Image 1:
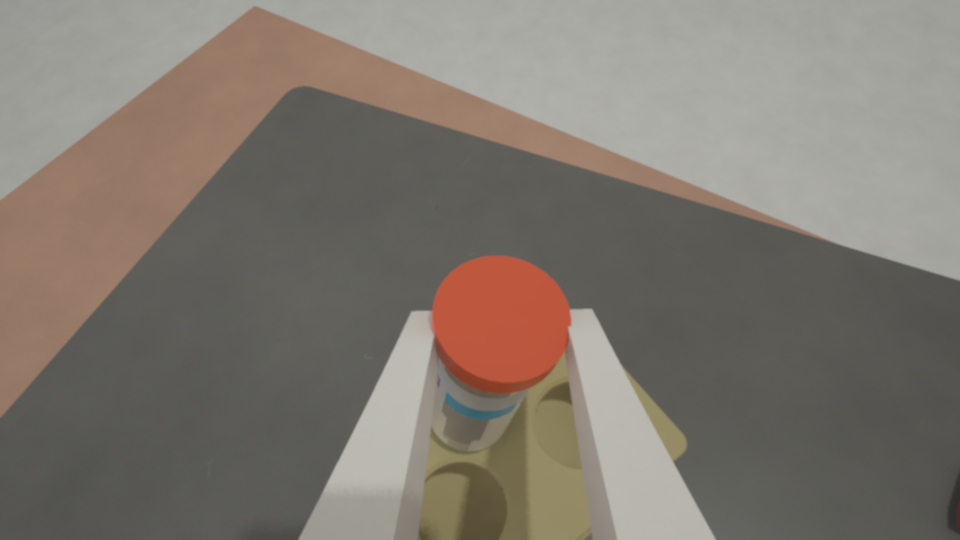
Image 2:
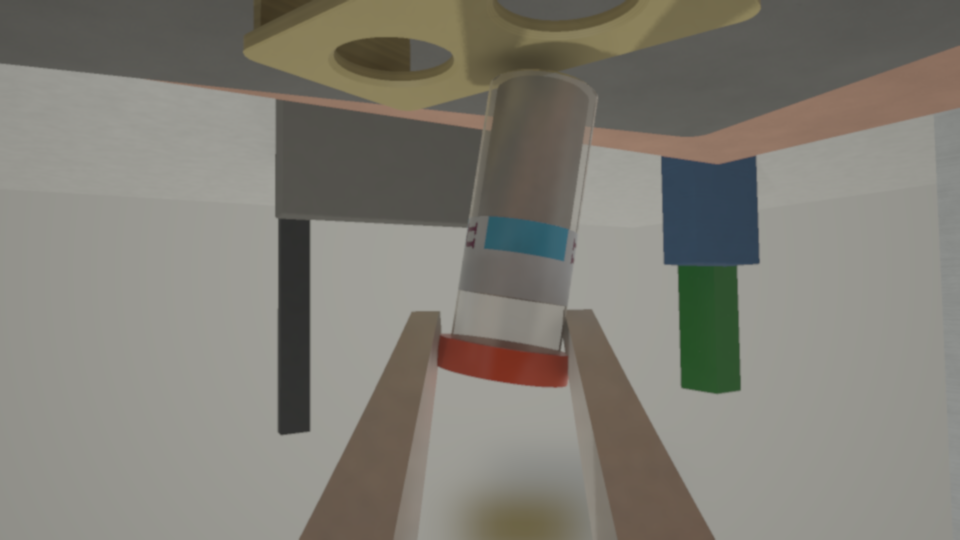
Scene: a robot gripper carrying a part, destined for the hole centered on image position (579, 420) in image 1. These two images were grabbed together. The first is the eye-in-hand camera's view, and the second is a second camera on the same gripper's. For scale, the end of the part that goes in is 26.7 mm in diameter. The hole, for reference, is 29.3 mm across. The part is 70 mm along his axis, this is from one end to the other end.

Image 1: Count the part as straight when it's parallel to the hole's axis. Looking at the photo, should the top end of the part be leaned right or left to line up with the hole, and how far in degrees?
Left, 9.5°

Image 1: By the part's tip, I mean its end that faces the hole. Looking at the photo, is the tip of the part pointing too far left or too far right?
It's pointing too far left.

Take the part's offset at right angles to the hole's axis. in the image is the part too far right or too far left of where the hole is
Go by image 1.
too far left

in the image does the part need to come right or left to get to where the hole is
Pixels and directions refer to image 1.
right
